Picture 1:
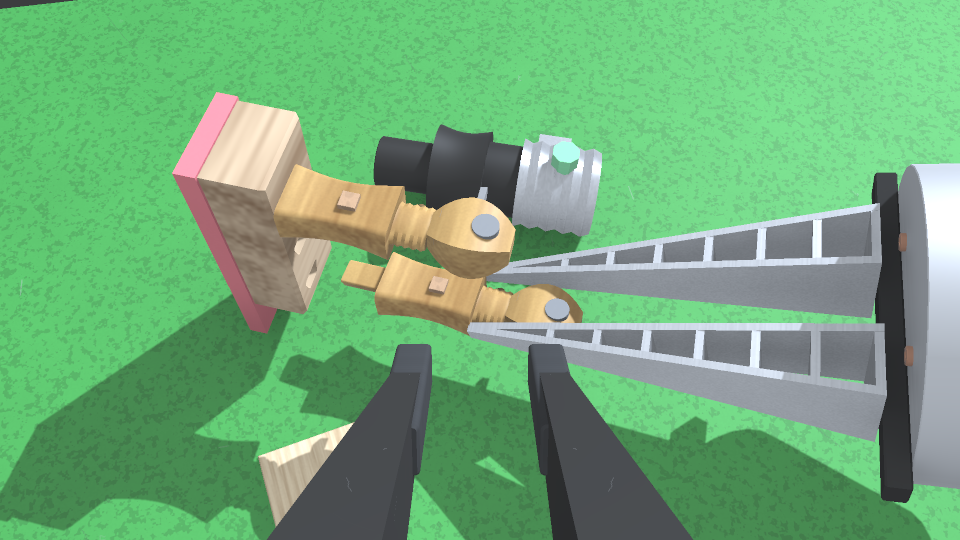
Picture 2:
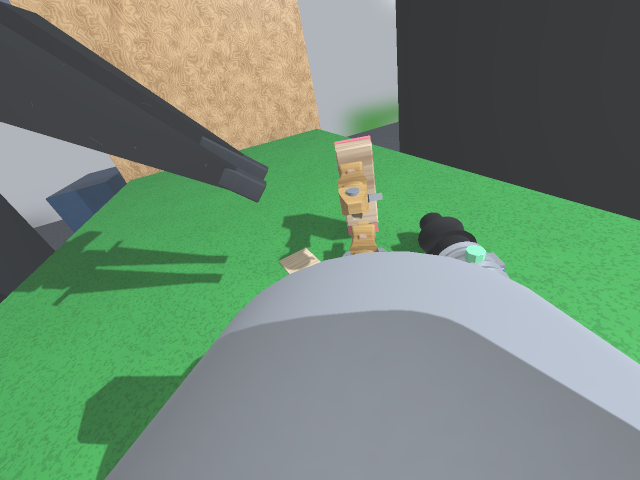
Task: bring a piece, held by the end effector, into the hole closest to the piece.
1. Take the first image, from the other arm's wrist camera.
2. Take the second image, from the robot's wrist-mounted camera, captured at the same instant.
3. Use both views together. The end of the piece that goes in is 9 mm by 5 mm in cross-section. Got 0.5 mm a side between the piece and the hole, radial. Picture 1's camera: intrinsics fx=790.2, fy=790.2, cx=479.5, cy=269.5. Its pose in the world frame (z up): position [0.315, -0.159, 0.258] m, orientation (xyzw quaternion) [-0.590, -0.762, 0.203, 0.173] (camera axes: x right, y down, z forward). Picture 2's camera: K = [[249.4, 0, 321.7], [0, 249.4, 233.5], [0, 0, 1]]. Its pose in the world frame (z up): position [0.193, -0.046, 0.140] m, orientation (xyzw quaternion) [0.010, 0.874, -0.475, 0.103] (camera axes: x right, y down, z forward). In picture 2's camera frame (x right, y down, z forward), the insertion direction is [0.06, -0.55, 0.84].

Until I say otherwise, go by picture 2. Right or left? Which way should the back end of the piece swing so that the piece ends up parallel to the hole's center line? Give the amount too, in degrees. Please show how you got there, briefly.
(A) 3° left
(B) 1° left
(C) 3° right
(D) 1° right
Tip at (362, 223)
30 mm back along its center line: (363, 241)
If it were straight, that would be at (365, 244)
The difference has a component of 2.1 px left
At about 1.36 px/mm, that's 2.1 / 1.36 = 1.5 mm
Its back end leans asin(1.5 / 30) = 3° that way, so its tip points right
=> C
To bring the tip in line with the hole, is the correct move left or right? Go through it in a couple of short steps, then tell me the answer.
Tip at (362, 223), hole at (357, 216)
Gap along the axis ≈ 10.4 mm
Pushed straight in, it lands at (362, 217)
Its miss has a component of 4.7 px right
Scale that way ≈ 1.15 px/mm
Offset = 4.7 / 1.15 = 4.1 mm
=> left
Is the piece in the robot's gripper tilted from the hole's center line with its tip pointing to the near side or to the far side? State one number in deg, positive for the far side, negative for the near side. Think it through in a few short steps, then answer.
If it were straight, the piece would be seen about 31° from end-on
It's seen about 27° from end-on
Its back end leans 31 - 27 = 4° to the near side, so its tip points to the far side
=> 4
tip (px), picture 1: (346, 274)
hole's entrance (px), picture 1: (312, 275)
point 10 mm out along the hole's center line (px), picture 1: (341, 281)
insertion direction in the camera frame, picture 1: [-0.97, -0.21, 0.10]
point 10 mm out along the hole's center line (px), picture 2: (357, 222)
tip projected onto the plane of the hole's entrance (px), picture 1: (316, 267)
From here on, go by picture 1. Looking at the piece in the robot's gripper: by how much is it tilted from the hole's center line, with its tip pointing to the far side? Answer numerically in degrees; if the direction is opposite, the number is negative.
5
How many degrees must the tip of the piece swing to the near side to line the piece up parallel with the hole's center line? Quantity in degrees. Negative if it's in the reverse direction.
5
